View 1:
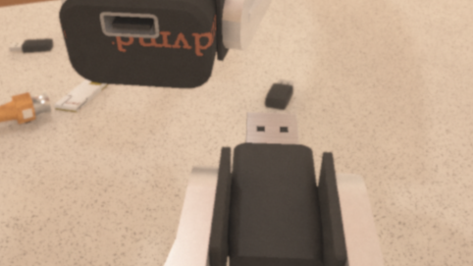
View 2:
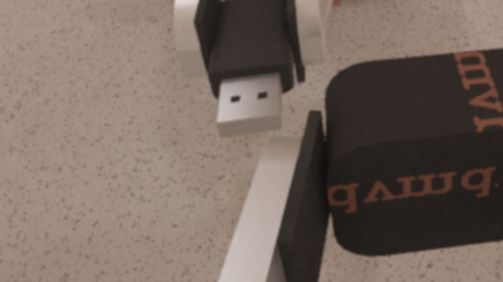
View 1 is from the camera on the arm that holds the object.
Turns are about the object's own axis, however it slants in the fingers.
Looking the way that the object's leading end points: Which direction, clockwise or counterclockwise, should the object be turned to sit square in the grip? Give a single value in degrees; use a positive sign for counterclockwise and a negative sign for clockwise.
0

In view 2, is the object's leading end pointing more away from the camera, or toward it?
Toward
